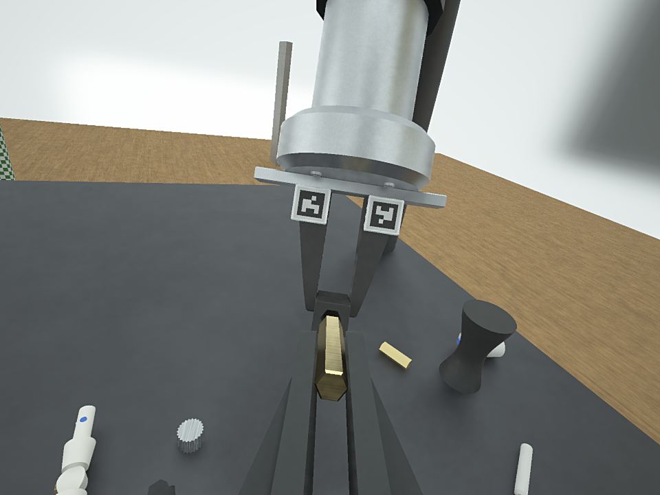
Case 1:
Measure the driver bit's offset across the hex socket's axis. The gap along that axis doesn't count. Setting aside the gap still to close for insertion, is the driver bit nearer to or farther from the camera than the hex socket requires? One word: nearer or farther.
nearer

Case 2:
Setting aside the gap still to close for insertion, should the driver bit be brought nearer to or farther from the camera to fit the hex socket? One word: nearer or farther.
farther
